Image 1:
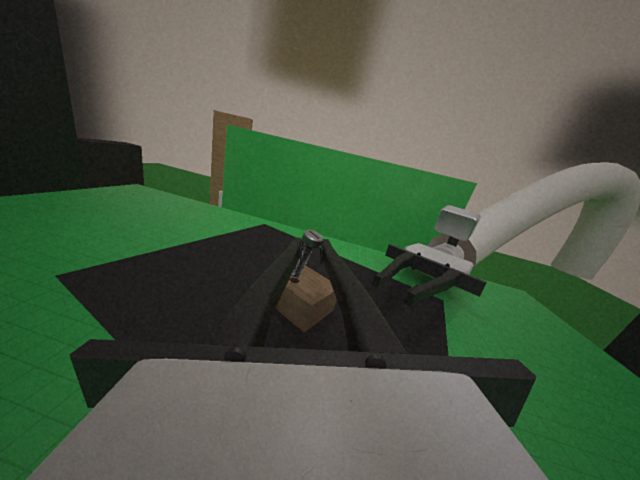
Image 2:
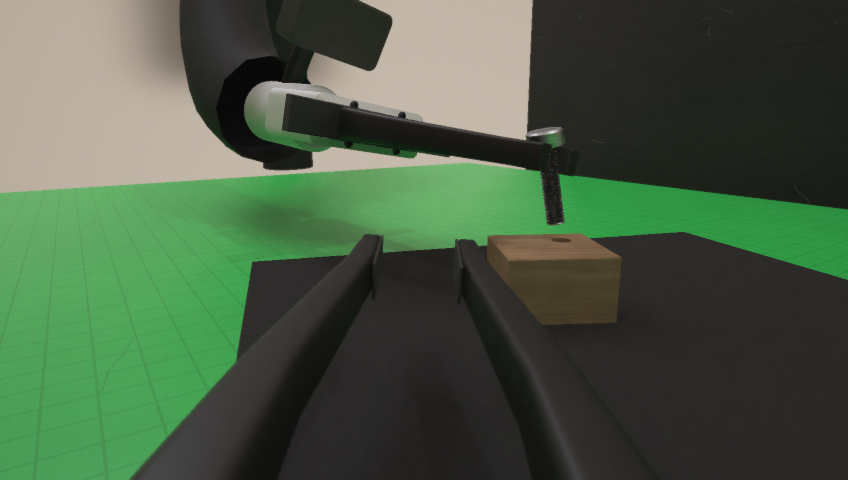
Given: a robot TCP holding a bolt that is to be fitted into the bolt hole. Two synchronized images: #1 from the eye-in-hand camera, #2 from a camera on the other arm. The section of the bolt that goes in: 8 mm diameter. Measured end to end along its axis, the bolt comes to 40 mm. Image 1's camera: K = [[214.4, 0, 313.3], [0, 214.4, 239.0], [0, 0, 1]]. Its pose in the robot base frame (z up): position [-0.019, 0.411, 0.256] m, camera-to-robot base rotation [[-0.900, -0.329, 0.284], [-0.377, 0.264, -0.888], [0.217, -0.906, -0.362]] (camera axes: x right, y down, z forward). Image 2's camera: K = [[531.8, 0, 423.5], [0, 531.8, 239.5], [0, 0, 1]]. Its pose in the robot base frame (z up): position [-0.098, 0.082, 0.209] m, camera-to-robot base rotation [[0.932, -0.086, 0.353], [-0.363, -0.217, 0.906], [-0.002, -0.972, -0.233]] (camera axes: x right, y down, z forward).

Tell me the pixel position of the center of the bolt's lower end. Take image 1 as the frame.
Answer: [295, 275]

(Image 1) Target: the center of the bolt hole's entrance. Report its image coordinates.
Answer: [294, 280]

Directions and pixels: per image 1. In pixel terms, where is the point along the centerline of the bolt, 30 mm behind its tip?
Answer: [309, 245]

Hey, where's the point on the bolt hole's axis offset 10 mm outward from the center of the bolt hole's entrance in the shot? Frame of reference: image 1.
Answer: [296, 270]

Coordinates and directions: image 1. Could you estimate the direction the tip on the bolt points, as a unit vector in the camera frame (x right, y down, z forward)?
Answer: [-0.38, 0.82, 0.42]

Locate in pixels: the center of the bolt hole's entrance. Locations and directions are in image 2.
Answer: [560, 240]

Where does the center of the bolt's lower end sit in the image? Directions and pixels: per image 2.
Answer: [555, 222]

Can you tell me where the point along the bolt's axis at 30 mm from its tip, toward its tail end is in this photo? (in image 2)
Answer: [547, 153]

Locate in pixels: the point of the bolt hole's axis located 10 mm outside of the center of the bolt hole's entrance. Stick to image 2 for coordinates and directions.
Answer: [562, 217]

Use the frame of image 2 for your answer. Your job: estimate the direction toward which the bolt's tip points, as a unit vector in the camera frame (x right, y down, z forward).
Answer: [0.19, 0.94, 0.28]

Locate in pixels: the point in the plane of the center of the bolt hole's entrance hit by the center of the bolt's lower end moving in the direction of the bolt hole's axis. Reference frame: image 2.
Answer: [554, 238]

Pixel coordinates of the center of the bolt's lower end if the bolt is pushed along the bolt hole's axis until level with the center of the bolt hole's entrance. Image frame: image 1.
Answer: [293, 282]

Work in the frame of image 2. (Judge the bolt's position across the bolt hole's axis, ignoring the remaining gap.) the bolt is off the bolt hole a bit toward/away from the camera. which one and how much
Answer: away, 2.0 mm

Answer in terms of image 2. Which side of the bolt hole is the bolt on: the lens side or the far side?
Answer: the far side

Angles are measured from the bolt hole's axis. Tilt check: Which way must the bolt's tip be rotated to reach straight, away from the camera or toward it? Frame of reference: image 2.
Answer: The tip must be rotated 5.9° toward the camera.

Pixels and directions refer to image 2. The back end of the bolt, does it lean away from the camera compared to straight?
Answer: No

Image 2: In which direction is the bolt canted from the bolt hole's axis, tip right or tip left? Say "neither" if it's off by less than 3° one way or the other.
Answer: Right
